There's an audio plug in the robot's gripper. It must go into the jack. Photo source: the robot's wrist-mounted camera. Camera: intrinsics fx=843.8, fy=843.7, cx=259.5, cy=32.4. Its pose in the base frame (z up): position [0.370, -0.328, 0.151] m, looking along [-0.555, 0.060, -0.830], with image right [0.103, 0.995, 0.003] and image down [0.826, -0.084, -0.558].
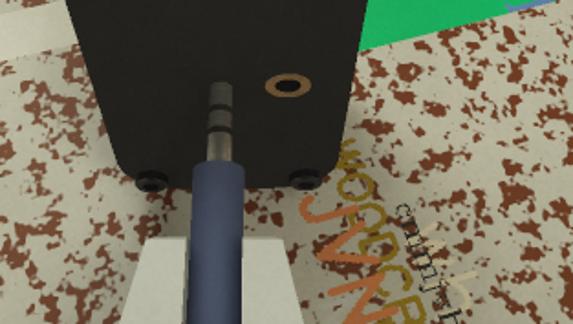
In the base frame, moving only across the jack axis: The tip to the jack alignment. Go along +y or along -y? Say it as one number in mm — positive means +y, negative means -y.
+10
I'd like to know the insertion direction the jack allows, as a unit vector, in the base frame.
[-1.00, 0.09, 0.00]
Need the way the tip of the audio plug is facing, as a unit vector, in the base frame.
[-0.99, 0.10, 0.02]
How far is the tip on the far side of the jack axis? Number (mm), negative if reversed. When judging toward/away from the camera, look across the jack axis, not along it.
-1
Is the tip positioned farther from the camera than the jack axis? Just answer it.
No
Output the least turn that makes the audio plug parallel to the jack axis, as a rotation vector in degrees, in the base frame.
[0, -1, 1]
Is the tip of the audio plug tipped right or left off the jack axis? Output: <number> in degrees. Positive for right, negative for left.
+1
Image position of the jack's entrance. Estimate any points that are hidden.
(288,85)
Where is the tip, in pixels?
(221,84)
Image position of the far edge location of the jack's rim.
(287,92)
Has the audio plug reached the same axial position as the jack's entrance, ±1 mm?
Yes
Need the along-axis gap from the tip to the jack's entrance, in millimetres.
0 mm
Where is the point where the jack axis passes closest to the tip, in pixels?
(288,86)
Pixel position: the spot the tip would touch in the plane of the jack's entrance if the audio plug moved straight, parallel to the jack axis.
(221,83)
